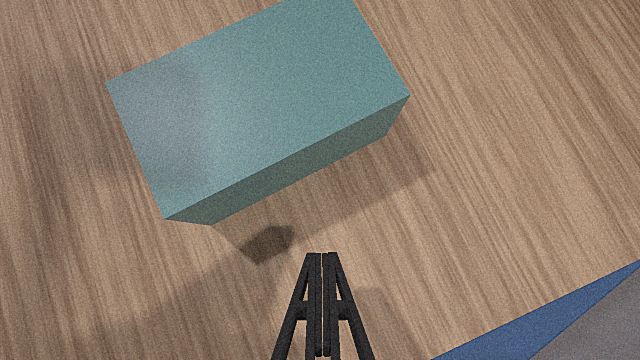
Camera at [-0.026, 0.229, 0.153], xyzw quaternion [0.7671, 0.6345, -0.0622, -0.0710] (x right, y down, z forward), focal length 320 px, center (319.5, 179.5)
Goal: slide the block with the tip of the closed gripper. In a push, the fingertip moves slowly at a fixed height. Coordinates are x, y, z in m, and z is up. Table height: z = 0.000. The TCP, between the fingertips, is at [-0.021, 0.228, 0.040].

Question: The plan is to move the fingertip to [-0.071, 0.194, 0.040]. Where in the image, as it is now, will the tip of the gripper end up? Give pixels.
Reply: [206, 140]

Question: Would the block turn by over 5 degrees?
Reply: Yes

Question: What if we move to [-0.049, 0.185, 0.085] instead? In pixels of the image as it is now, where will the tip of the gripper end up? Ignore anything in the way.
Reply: [105, 177]

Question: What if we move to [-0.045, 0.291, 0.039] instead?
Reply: [479, 158]

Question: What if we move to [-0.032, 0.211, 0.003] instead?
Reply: [280, 236]

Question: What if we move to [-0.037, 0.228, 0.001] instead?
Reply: [315, 218]

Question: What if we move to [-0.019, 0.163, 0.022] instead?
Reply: [161, 291]

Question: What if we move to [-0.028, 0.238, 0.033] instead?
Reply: [346, 232]

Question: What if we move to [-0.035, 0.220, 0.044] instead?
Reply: [291, 221]

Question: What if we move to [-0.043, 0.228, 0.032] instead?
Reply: [310, 197]
